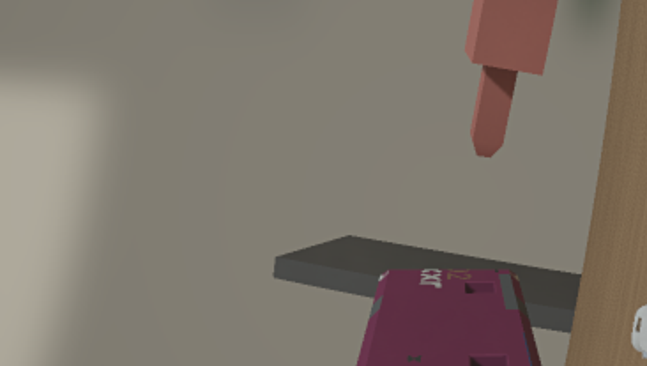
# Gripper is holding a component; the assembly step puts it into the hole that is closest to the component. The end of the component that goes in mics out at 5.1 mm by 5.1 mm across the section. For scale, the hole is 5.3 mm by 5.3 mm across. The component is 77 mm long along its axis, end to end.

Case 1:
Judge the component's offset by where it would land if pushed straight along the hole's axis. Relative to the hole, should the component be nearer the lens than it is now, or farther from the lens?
Farther
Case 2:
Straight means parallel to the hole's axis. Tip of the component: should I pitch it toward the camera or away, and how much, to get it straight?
Toward, 5°
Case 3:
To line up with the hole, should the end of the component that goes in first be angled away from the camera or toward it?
toward
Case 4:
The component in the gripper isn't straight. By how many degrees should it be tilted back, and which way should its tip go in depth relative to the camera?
5°, tip toward the camera
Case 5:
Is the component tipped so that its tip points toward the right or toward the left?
Its tip points toward the left.
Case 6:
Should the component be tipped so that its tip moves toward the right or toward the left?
Its tip should move toward the right.
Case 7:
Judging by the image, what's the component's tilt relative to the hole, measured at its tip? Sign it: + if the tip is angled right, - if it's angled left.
-10°
